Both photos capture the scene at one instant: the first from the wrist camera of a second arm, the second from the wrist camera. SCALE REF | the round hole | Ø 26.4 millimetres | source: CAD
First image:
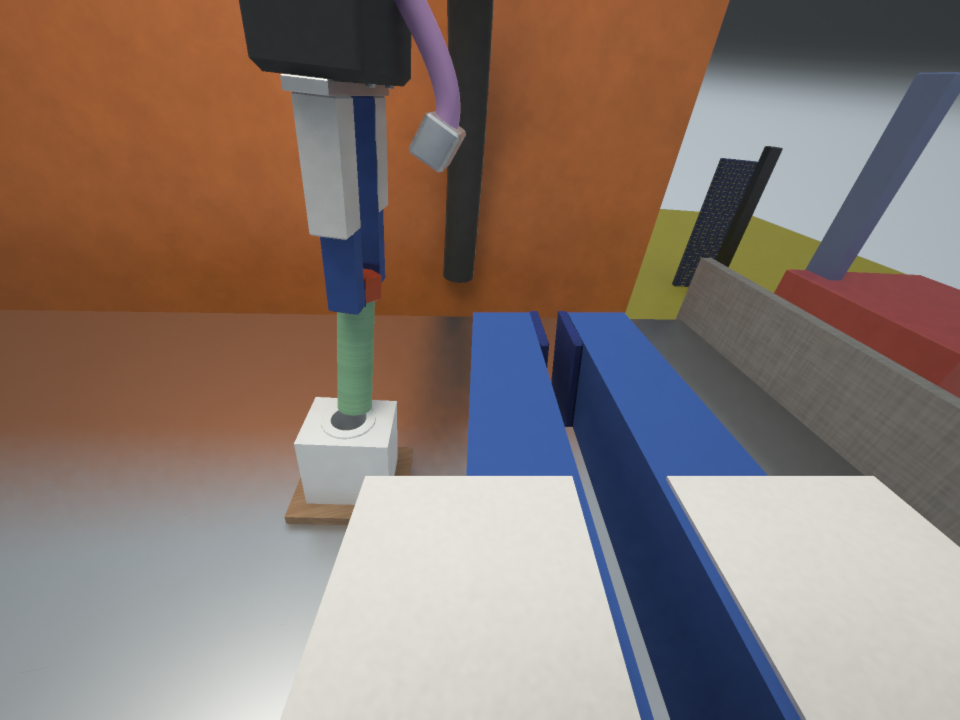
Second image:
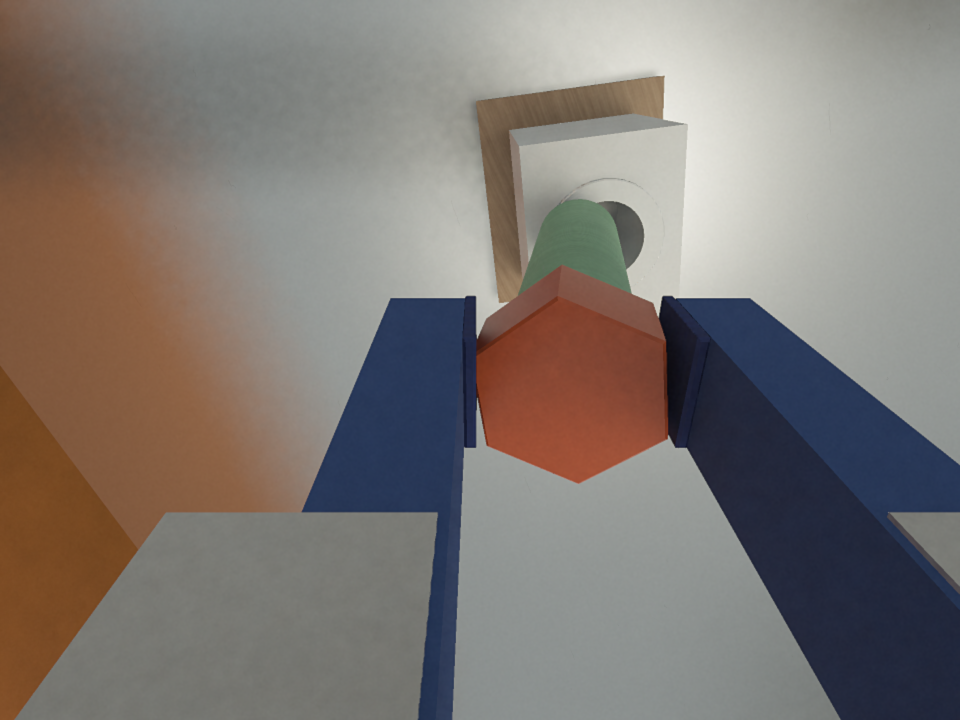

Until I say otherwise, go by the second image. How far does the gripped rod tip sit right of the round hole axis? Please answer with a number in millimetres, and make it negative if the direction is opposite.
-10.0
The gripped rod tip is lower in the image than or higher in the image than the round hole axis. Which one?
higher
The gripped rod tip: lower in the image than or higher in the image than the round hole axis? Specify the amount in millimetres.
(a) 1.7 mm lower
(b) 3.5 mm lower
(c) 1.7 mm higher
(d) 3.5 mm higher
c
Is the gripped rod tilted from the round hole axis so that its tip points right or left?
right
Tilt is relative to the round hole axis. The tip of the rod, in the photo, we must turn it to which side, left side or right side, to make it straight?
left
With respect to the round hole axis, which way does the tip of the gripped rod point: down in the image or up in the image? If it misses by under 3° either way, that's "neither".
neither
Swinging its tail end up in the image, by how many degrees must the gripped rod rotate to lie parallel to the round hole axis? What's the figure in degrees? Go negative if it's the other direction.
-1
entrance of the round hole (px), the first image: (348, 418)
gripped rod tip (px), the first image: (354, 406)
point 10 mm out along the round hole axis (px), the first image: (347, 408)
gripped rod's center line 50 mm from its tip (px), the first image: (355, 347)
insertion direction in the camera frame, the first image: [-0.10, 0.83, 0.55]
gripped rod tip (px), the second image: (577, 238)
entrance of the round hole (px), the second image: (604, 240)
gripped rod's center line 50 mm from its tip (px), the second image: (574, 286)
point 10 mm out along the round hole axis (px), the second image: (611, 249)
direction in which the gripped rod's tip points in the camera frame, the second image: [0.17, -0.44, 0.88]
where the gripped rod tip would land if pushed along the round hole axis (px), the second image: (575, 236)
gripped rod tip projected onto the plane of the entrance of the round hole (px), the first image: (355, 410)
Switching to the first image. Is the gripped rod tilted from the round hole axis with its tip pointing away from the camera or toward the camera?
toward
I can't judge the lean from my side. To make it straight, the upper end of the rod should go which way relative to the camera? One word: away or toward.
toward
